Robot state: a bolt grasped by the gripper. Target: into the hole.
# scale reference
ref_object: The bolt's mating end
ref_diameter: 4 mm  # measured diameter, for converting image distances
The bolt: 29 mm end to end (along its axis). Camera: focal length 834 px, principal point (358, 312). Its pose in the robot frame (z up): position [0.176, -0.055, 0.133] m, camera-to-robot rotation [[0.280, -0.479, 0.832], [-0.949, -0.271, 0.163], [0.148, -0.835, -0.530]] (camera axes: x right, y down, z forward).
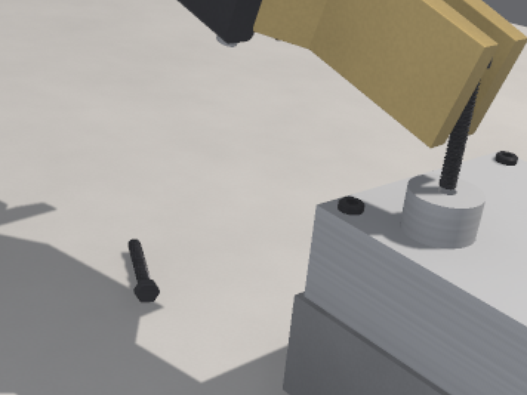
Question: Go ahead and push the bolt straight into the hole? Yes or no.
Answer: Yes. It's lined up and straight, so push it straight in.
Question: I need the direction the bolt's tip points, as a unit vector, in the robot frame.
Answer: [0.00, 0.00, -1.00]
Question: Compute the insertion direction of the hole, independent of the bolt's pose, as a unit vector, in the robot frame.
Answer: [0.00, 0.00, -1.00]
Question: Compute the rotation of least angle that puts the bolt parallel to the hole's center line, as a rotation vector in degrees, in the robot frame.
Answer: [0, 0, 0]
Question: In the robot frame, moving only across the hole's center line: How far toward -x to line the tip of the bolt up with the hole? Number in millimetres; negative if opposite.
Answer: 0.0
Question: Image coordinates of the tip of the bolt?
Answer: (447, 186)
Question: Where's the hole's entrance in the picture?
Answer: (446, 190)
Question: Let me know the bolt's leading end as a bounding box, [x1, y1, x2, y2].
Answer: [438, 182, 456, 190]
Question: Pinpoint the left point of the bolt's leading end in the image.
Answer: (438, 184)
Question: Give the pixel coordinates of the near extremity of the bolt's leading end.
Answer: (446, 189)
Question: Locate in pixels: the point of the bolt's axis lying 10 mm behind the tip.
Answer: (457, 142)
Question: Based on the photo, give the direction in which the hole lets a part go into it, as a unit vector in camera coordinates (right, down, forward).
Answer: [-0.15, 0.83, 0.53]
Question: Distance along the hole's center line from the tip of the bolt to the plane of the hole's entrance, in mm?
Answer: 1.0 mm
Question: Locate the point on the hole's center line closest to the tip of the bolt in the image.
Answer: (447, 186)
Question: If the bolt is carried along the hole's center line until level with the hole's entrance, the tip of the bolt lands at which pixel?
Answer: (446, 190)
